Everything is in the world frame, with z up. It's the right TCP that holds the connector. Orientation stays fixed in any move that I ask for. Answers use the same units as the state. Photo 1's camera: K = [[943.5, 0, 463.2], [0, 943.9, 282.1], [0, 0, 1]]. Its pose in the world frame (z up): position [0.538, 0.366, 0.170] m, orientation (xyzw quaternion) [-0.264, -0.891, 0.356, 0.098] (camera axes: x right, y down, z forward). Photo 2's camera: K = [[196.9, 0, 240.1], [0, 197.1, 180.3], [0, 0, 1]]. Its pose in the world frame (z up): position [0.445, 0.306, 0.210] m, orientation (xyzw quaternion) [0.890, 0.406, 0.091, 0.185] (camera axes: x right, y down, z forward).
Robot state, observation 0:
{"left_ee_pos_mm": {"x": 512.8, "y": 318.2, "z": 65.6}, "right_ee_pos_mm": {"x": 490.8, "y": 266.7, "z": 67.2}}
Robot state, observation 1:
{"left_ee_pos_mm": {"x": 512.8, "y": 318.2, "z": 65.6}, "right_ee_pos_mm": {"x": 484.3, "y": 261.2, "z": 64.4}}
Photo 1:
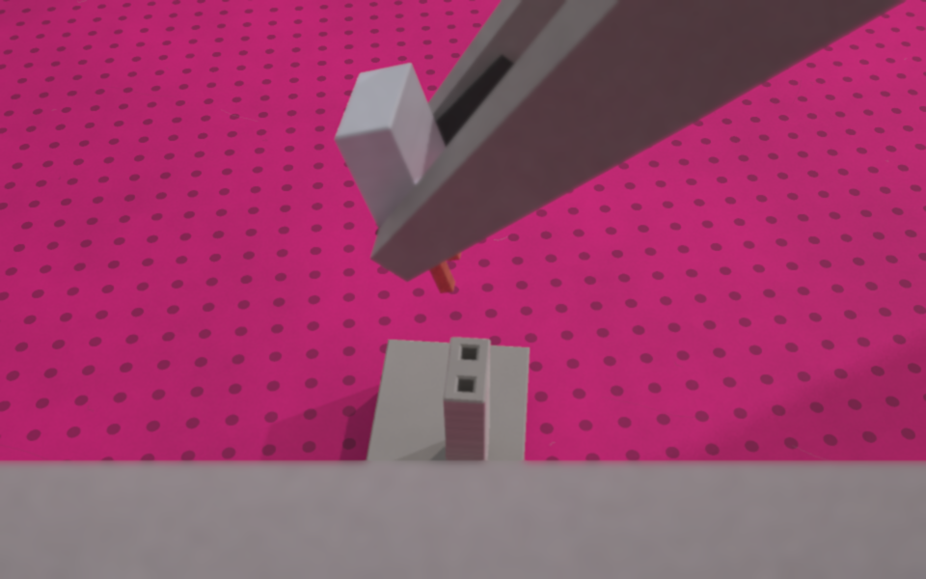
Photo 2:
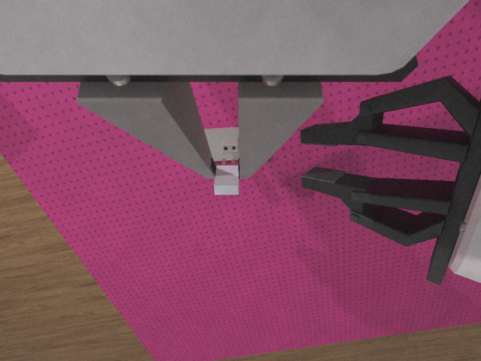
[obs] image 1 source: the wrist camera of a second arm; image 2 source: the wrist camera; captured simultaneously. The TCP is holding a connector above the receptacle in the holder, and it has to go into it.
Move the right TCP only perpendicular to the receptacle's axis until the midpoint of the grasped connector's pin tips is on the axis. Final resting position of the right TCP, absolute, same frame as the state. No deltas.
{"x": 482.4, "y": 262.9, "z": 64.4}
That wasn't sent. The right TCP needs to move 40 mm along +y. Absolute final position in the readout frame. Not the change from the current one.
{"x": 484.3, "y": 301.2, "z": 64.4}
